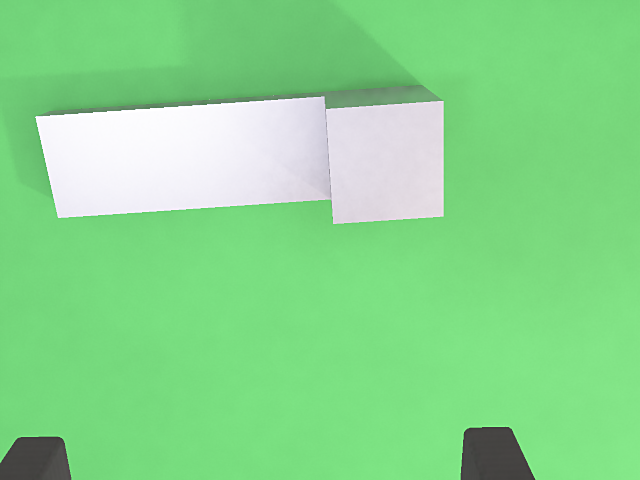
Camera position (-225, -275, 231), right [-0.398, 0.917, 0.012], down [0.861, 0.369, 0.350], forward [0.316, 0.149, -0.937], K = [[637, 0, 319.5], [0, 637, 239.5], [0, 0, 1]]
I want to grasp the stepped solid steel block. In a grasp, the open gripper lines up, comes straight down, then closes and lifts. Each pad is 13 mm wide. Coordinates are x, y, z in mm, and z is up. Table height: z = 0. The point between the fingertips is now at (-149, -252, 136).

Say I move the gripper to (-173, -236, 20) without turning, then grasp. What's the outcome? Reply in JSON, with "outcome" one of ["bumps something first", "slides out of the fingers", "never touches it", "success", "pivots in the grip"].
{"outcome": "success"}
